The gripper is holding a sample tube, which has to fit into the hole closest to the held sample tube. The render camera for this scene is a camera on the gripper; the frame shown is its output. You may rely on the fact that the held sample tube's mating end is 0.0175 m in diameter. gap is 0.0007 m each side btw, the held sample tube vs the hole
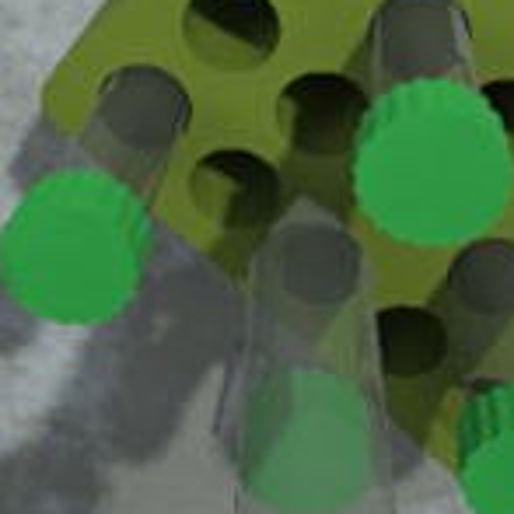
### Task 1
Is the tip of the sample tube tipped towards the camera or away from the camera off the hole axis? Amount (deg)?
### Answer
towards, 2°

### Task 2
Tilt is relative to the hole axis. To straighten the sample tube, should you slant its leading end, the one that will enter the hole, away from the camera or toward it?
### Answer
away

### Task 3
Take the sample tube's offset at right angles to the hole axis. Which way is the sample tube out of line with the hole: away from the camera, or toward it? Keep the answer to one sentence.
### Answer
It is out of line toward the camera.

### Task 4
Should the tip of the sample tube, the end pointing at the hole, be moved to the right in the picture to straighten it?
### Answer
Yes
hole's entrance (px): (323, 115)
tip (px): (308, 205)
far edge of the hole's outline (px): (318, 157)
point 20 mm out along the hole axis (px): (316, 168)
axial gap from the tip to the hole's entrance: 3.44 cm
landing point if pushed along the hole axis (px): (320, 106)
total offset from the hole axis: 0.19 cm
